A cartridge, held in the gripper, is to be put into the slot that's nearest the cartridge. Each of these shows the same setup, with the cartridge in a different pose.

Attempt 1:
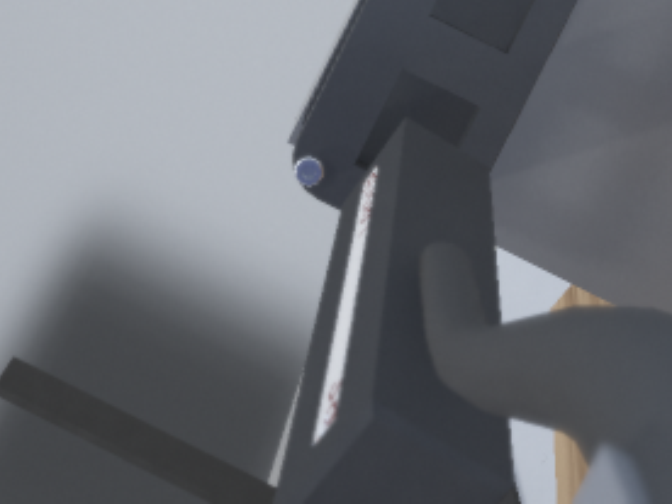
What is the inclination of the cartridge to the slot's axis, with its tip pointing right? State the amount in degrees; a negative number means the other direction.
8
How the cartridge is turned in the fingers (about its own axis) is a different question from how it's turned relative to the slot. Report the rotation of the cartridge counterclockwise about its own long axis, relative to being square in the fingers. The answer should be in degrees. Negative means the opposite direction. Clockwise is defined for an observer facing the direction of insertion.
-6
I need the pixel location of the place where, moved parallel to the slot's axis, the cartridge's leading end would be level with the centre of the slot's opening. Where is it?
(408, 141)

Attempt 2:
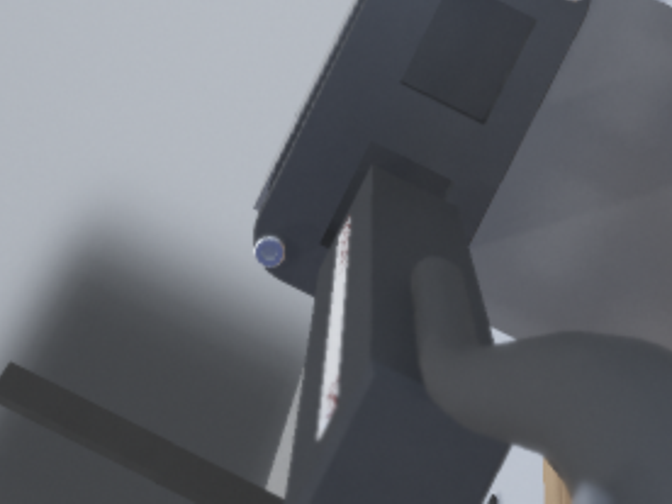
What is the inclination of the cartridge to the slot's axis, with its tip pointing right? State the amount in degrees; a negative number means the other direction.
0
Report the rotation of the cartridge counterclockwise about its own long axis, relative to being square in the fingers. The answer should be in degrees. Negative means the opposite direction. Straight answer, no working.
0
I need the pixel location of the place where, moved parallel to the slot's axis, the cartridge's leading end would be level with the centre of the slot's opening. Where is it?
(387, 213)

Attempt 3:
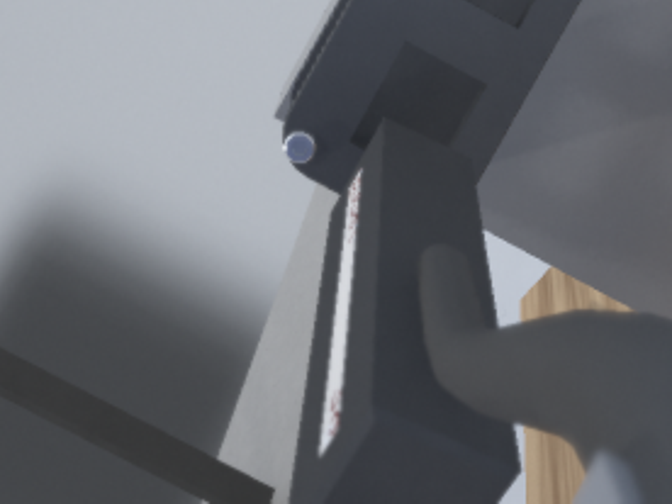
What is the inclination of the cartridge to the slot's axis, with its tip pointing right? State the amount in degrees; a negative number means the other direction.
7
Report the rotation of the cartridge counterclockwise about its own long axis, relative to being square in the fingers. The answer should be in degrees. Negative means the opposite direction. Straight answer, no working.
0
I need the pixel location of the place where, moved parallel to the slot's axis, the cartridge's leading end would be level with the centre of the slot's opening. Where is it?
(395, 157)

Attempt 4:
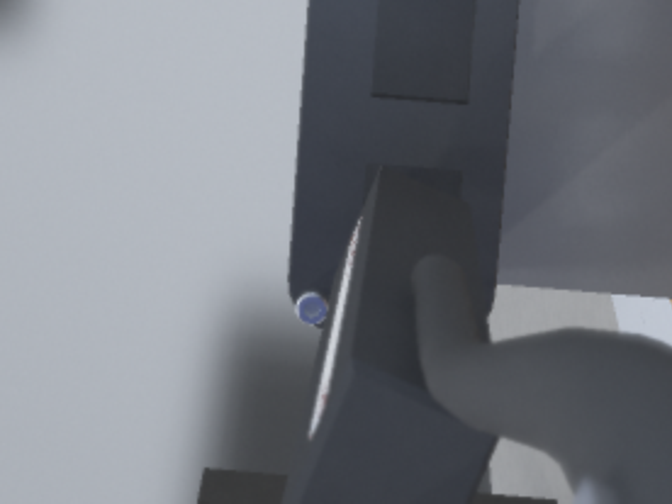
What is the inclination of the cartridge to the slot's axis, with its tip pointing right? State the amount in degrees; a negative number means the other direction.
4
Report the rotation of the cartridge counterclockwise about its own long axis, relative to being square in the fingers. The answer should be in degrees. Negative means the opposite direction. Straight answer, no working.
4
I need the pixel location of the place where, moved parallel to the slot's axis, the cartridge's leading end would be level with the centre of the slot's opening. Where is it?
(401, 222)

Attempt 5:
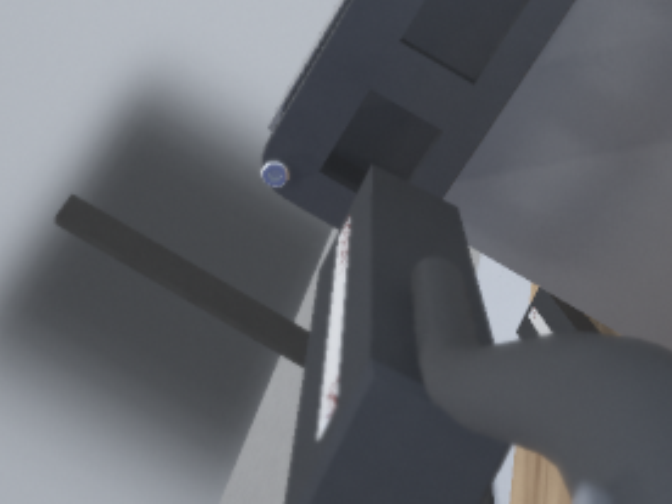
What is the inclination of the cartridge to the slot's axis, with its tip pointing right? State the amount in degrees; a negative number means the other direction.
-4
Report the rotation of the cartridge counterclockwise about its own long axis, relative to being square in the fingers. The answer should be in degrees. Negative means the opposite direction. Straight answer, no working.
0
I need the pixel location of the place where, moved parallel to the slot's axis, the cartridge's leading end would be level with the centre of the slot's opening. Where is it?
(395, 160)

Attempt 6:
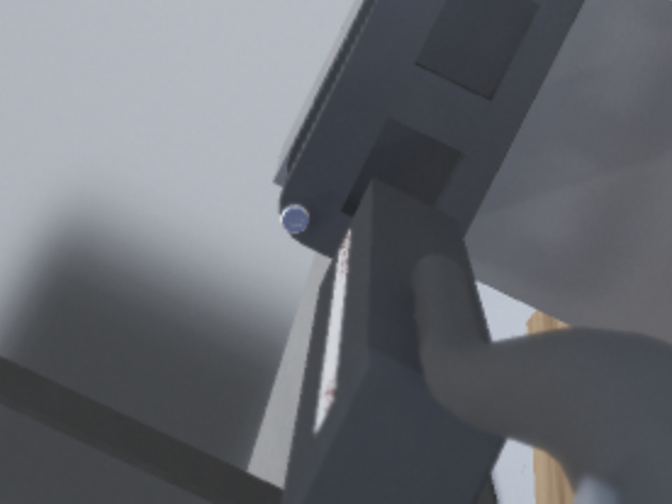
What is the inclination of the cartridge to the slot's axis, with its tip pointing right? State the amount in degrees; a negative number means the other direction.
2
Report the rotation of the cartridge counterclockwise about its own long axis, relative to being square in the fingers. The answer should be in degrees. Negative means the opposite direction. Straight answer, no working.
0
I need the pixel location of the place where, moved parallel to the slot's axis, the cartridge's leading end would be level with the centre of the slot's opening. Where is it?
(383, 197)

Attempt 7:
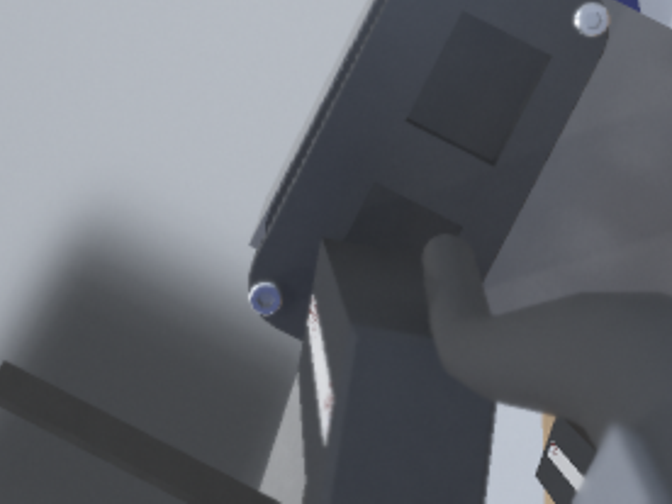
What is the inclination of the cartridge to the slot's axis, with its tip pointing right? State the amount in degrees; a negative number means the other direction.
-7
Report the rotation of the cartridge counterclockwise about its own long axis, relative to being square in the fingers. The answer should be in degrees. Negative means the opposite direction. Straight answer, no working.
15
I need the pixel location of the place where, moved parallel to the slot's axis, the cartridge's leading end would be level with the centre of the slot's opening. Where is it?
(357, 298)

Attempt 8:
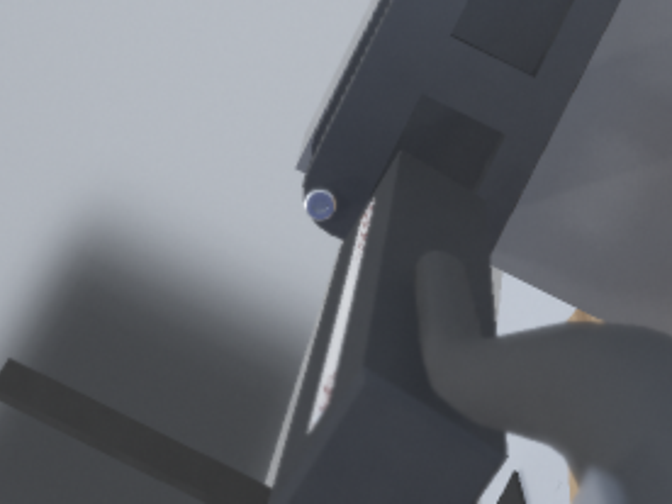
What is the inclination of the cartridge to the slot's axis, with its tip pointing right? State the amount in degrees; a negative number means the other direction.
7
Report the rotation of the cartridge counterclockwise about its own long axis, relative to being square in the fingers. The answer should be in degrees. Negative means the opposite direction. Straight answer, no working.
-4
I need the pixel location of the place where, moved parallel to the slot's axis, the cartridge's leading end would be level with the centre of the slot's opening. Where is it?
(409, 197)
